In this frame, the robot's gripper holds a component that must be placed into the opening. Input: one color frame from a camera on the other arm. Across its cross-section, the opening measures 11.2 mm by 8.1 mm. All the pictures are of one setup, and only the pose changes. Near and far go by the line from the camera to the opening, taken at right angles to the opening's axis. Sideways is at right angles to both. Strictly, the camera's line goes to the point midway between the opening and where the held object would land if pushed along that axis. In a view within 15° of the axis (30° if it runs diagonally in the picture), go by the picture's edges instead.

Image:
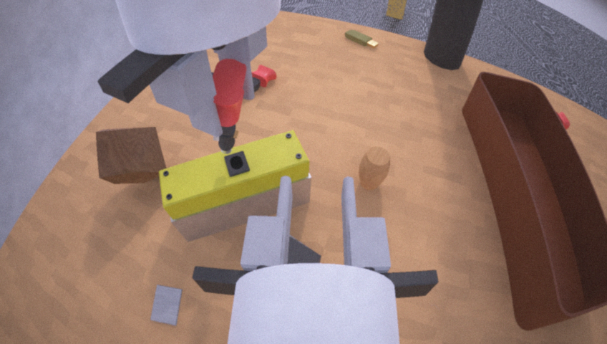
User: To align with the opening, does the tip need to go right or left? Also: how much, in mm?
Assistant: 3.4 mm right
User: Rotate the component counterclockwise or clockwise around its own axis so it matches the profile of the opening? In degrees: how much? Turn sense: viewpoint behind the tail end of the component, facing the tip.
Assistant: 23 degrees counterclockwise
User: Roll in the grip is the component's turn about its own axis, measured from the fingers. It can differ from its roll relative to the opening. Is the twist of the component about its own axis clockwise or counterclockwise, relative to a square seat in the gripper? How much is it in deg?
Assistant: 26 degrees counterclockwise
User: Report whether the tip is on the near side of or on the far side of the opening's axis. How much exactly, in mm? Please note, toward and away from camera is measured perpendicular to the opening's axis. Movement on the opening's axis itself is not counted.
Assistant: 4.3 mm to the far side

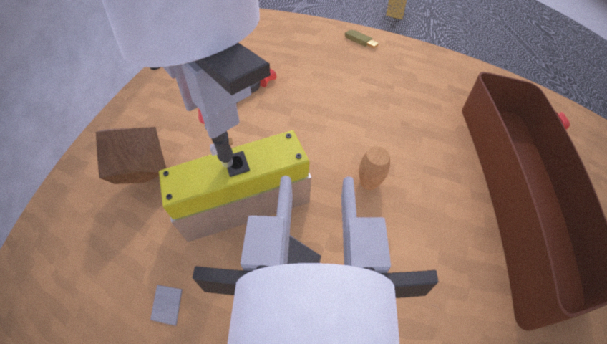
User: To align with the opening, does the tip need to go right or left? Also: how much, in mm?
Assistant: 5.5 mm right
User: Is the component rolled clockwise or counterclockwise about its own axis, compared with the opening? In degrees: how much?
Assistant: 6 degrees clockwise
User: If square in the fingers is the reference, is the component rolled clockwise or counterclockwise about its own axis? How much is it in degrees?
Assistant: 25 degrees clockwise

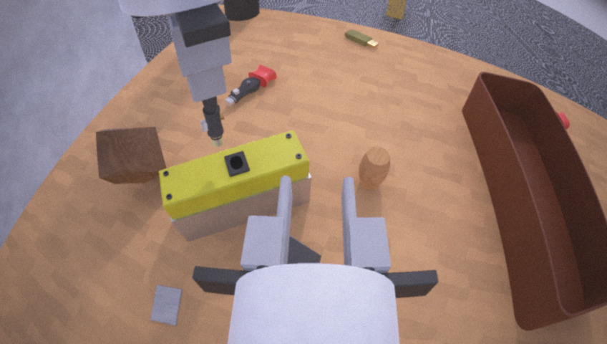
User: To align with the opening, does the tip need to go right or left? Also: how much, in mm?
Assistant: 7.8 mm right
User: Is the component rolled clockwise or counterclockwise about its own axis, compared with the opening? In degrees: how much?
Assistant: 2 degrees clockwise
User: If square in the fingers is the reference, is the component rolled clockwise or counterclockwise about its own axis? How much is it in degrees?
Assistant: 7 degrees clockwise
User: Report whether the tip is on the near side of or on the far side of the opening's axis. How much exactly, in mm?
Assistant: 6.1 mm to the far side

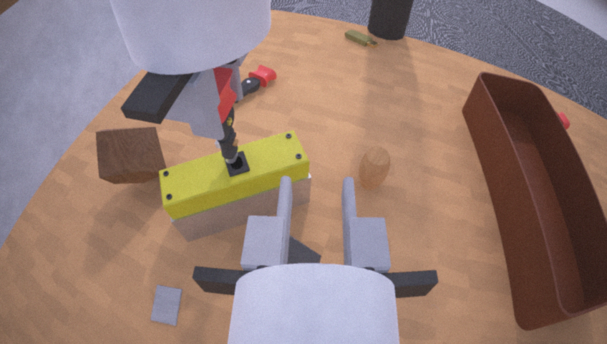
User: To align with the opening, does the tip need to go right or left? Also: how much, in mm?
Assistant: 2.1 mm right
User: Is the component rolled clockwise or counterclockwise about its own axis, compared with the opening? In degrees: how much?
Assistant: 34 degrees clockwise
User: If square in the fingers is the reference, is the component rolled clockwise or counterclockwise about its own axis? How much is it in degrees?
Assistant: 0 degrees
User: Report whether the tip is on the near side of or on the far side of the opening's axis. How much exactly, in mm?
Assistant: 3.6 mm to the far side

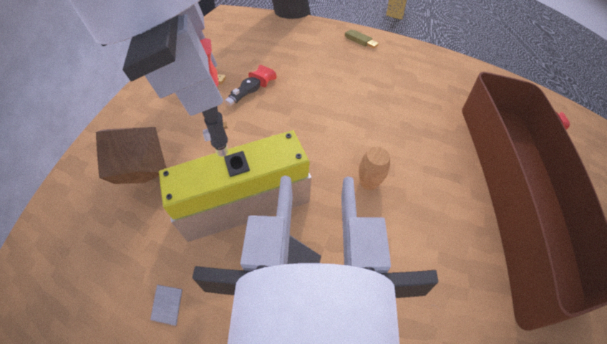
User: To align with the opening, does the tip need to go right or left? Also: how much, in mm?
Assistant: 6.5 mm right
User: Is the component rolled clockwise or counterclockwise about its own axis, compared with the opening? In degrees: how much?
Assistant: 5 degrees clockwise
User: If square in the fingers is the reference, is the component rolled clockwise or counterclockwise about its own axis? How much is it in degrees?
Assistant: 0 degrees
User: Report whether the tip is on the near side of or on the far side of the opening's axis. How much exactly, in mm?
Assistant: 4.3 mm to the near side

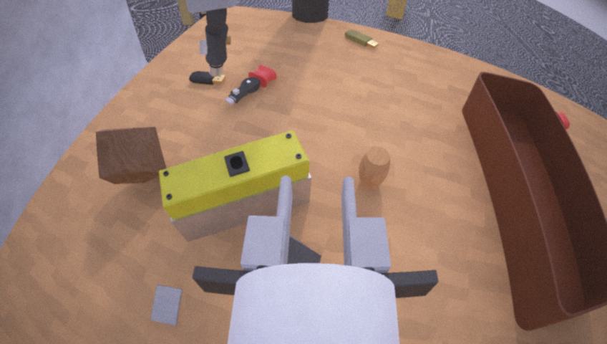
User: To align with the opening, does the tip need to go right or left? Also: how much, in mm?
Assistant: 1.3 mm left
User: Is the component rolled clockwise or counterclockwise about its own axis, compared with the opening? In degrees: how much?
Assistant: 11 degrees clockwise
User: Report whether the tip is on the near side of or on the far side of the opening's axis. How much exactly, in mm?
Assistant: 2.8 mm to the far side

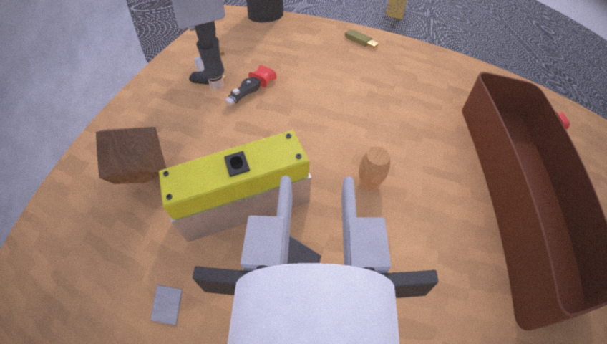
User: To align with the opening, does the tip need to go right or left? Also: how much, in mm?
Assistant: 0.0 mm
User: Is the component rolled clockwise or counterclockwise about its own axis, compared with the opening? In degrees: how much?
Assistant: 0 degrees
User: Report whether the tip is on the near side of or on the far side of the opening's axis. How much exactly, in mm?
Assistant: 0.0 mm

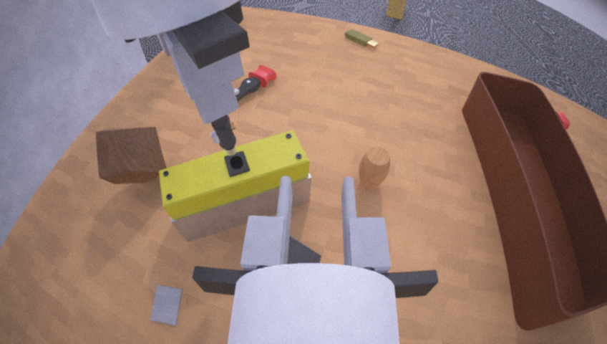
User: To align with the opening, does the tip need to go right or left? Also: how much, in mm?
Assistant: 1.3 mm right
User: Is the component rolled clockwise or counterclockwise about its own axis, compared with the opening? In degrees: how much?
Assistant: 1 degree counterclockwise
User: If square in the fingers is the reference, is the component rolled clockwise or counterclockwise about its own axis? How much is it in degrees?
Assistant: 11 degrees clockwise
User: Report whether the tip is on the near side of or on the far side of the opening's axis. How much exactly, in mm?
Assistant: 4.4 mm to the near side
